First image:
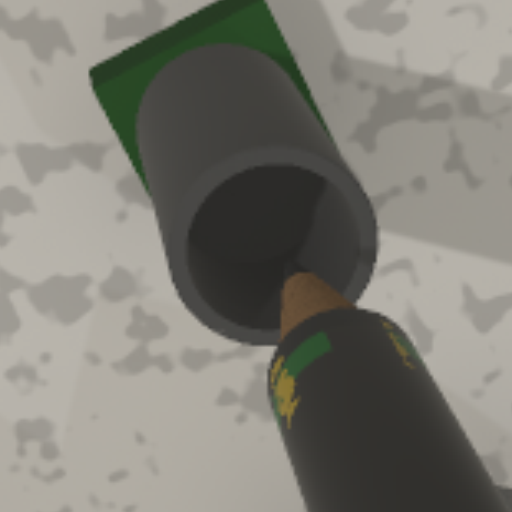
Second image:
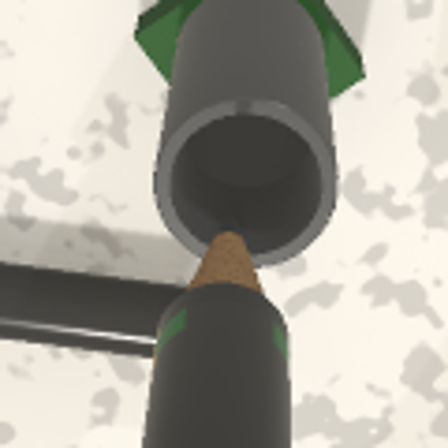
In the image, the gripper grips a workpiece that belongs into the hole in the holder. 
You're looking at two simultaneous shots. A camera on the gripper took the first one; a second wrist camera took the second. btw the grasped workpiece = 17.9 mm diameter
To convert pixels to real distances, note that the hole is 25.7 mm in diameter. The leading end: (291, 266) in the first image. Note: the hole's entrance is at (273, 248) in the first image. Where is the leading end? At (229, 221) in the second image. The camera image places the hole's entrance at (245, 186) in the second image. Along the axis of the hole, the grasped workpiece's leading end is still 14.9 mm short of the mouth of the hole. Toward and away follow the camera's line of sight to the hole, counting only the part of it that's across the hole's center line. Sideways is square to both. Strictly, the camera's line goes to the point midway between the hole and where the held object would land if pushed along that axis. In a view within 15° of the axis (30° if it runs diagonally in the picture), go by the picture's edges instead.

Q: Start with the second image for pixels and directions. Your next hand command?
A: It's lined up and straight, so guide it straight in.
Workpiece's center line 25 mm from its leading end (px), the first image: (321, 331)
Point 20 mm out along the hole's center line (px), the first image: (293, 295)
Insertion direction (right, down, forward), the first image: [0.00, -0.36, 0.93]
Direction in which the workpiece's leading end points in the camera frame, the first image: [0.00, -0.36, 0.93]
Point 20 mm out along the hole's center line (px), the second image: (244, 235)
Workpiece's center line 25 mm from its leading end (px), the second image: (225, 291)
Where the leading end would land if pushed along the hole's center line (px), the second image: (231, 185)
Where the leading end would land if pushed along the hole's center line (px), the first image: (276, 233)

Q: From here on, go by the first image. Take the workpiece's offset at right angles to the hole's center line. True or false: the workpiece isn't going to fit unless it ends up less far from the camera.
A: False
